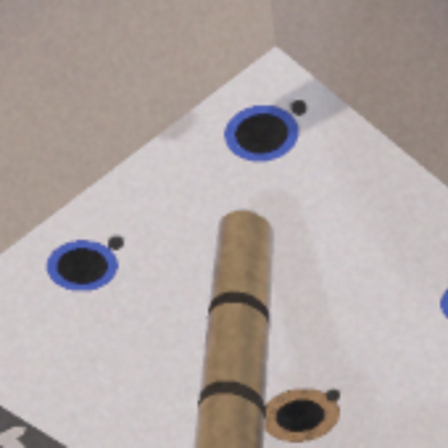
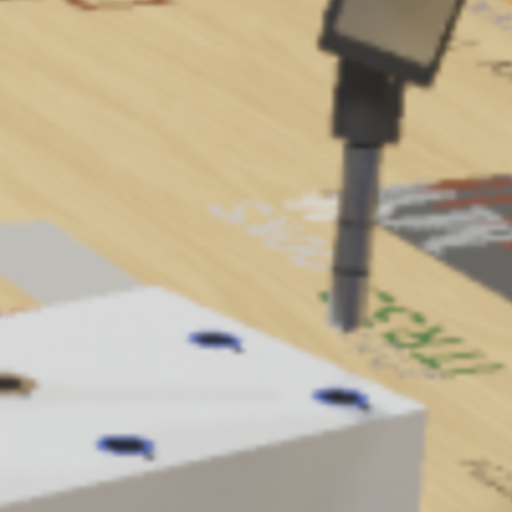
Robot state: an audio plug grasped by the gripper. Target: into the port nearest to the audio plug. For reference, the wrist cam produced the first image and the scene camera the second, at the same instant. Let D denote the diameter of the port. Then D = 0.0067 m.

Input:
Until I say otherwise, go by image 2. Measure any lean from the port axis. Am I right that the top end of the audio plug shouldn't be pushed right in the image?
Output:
Yes
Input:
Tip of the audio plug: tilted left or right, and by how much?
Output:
Left by 2°
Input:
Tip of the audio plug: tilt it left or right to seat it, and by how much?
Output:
Right by 2°
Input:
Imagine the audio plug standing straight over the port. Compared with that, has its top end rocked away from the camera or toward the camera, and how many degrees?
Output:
Away from the camera, 9 degrees.
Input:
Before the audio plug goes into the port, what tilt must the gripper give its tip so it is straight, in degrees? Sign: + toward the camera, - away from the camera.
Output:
-9°
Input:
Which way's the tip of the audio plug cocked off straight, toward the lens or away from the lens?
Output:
Toward
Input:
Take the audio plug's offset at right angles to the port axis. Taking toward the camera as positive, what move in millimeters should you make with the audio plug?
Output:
2.7 mm
